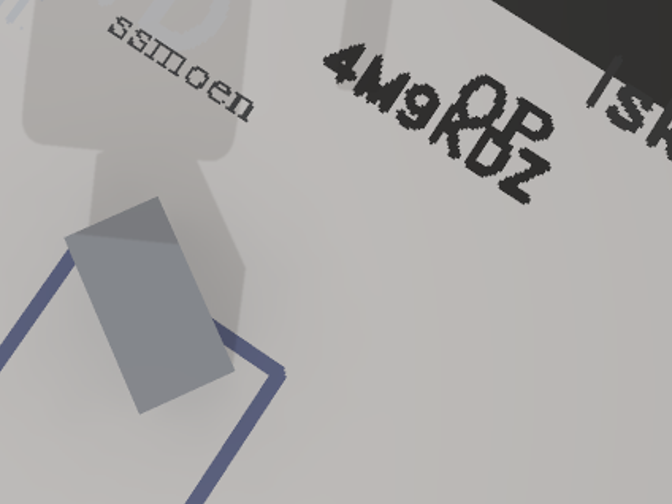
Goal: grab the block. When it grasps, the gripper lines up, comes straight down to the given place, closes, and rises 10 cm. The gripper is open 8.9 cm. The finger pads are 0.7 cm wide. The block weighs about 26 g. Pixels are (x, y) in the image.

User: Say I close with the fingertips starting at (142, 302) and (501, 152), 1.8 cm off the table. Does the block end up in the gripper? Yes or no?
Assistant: No
